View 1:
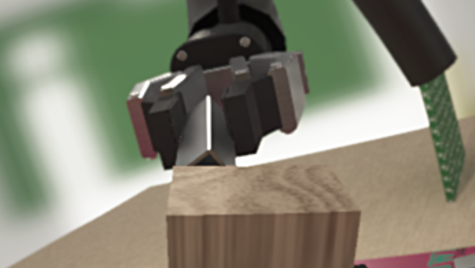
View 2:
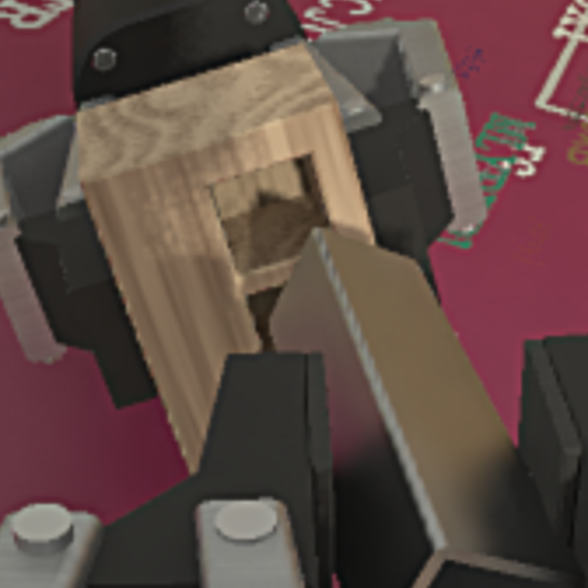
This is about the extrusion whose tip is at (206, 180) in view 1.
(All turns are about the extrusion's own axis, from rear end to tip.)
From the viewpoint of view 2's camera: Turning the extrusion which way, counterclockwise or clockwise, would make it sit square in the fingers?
counterclockwise
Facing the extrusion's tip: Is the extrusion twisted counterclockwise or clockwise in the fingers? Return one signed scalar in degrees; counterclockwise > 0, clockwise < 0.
26
